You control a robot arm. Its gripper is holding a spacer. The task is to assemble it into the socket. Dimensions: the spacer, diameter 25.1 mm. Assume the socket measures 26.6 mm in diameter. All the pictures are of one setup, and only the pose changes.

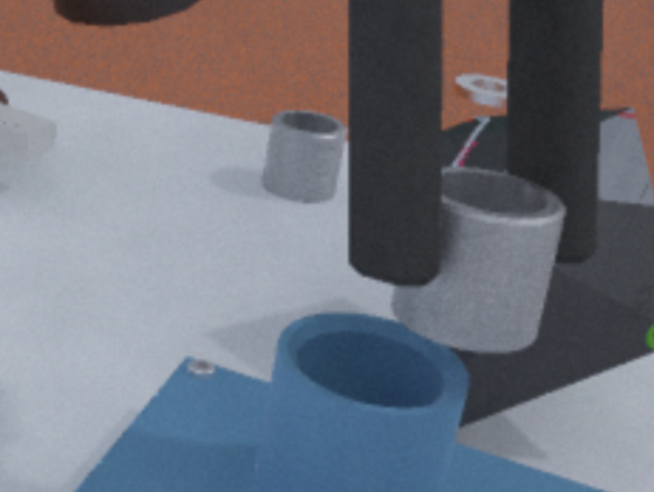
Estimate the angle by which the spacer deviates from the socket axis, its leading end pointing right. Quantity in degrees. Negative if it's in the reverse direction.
2

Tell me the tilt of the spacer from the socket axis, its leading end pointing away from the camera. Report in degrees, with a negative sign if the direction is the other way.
-2
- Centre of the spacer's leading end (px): (462, 317)
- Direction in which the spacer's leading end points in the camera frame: [-0.10, 0.93, 0.35]

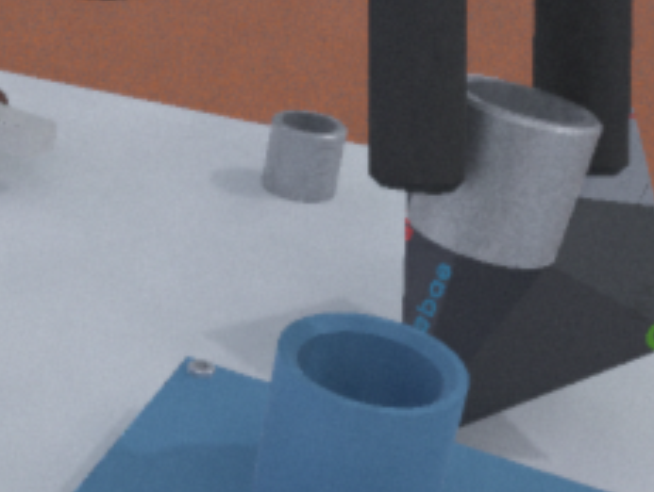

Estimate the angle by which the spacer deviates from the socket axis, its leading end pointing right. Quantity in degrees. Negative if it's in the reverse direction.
-4

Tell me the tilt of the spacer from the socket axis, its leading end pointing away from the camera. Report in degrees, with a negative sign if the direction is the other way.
-3
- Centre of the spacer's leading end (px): (480, 233)
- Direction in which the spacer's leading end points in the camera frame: [-0.20, 0.91, 0.35]

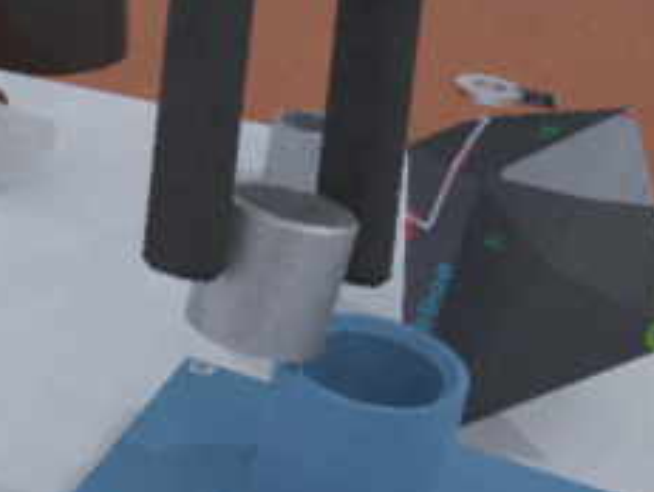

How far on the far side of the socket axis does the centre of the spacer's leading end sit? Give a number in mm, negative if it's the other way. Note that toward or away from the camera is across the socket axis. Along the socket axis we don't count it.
-5.9

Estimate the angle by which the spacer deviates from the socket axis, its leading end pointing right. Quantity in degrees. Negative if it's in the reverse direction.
-5

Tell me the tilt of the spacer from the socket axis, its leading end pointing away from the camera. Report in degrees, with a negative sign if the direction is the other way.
-8
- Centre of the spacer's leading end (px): (253, 328)
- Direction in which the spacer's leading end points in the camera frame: [-0.22, 0.94, 0.26]

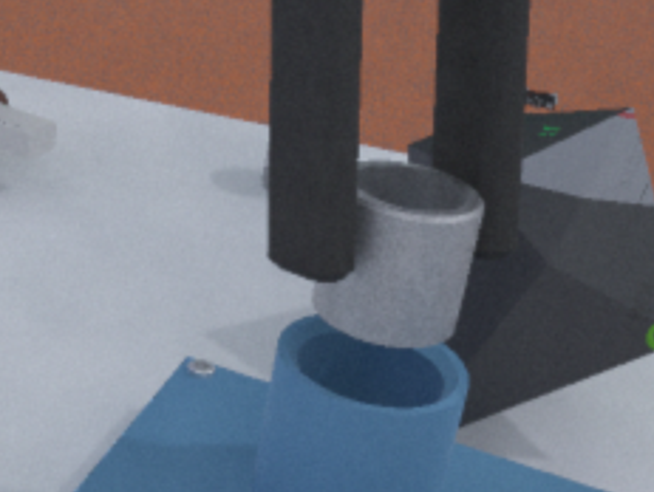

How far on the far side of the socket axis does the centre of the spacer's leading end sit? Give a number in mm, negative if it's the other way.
0.0

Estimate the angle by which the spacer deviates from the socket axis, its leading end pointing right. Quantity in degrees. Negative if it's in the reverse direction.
0

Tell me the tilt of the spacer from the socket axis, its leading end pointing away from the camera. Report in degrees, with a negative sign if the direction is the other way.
0
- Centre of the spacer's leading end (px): (382, 310)
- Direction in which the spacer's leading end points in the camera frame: [-0.11, 0.92, 0.38]
